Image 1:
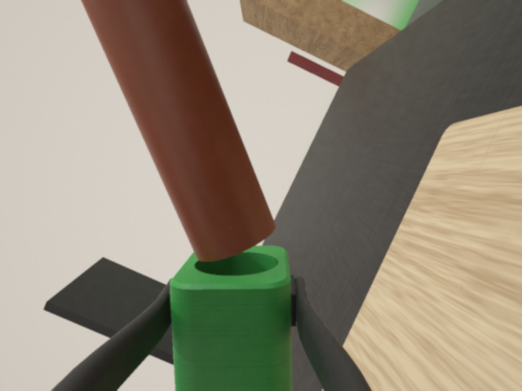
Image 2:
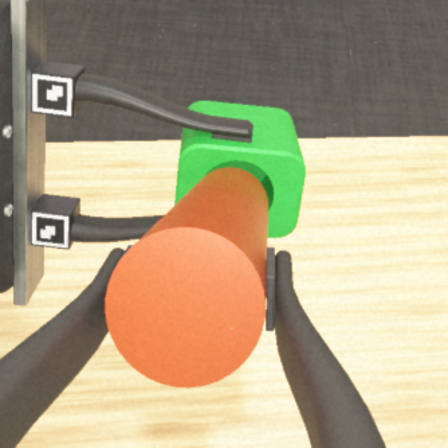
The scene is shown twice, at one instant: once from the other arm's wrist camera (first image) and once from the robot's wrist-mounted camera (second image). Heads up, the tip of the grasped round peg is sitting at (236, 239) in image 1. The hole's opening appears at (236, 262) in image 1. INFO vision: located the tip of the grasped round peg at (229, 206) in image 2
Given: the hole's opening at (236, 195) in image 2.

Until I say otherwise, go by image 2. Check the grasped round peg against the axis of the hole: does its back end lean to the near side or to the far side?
Near side
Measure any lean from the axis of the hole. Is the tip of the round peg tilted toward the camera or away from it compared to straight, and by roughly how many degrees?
Away from the camera, 20°
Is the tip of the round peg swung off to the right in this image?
Yes.
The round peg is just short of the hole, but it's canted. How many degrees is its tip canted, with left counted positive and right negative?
-4°
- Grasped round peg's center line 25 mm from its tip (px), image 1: (209, 175)
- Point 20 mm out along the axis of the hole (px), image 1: (234, 208)
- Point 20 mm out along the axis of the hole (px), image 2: (237, 220)
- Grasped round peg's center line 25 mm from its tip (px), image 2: (224, 216)
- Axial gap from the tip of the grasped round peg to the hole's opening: 9.1 mm
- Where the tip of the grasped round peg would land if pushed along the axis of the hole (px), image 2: (229, 195)
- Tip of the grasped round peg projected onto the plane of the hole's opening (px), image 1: (236, 264)
